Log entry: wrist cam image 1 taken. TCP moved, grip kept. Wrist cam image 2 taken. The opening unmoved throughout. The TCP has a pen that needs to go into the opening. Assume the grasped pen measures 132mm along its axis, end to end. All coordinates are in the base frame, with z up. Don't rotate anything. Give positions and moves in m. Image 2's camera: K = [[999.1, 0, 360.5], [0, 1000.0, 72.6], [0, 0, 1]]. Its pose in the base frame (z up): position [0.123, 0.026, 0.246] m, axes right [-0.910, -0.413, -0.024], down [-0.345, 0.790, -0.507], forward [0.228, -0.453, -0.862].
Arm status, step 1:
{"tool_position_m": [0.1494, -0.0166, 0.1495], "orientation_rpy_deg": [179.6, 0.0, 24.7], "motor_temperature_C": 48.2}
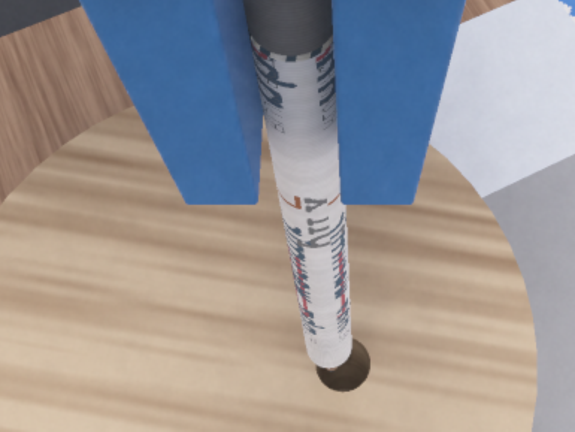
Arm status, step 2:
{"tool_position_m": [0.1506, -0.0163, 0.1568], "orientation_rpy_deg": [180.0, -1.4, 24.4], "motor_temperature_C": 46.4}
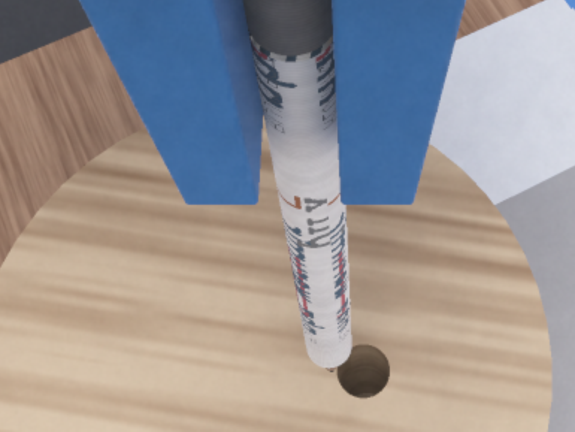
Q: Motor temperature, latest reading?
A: 46.4 C
